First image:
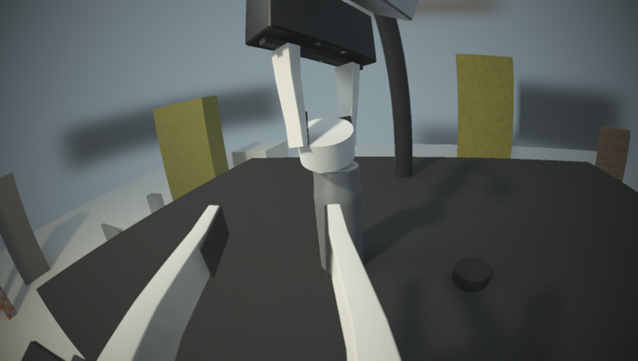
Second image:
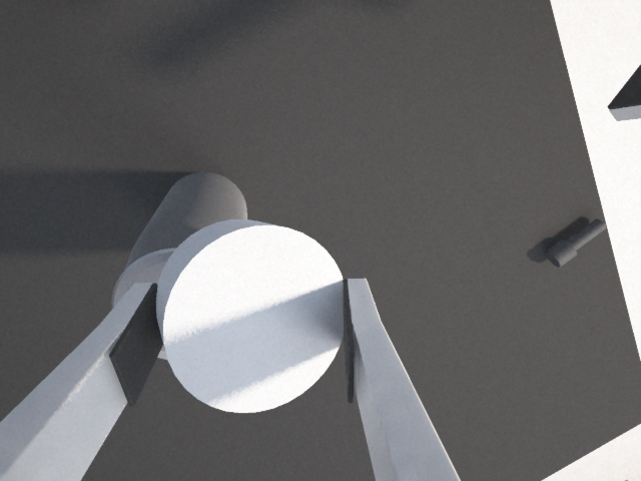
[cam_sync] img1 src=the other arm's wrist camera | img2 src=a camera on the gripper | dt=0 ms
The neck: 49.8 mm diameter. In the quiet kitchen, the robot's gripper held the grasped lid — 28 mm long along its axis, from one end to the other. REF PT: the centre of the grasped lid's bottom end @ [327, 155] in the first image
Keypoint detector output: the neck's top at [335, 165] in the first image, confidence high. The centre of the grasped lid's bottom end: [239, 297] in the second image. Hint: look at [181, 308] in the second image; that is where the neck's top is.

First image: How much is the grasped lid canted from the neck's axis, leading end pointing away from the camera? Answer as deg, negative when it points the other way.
21
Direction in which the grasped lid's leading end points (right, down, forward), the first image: [0.14, 0.76, 0.63]
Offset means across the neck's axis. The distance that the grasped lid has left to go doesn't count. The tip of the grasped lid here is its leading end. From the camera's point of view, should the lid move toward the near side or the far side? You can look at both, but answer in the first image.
Toward the far side.
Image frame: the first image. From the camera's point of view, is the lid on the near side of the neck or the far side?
The near side.
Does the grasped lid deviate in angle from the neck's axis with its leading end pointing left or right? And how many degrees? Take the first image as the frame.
2 degrees right
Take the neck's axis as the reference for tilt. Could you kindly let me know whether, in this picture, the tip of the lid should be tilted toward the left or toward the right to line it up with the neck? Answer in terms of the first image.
The tip should be tilted toward the left.
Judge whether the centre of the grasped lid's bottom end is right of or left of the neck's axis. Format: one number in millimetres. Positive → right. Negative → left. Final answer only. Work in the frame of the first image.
-7.3
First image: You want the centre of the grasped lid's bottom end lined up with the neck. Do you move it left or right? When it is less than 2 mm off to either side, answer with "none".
Right
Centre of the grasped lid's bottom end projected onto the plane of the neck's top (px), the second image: [239, 273]
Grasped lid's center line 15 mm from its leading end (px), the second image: [251, 308]
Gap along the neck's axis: 18.2 mm
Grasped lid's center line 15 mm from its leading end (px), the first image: [325, 142]
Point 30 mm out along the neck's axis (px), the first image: [333, 138]
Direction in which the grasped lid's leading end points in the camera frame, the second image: [-0.44, -0.11, 0.89]
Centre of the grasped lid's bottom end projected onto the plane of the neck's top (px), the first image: [329, 173]
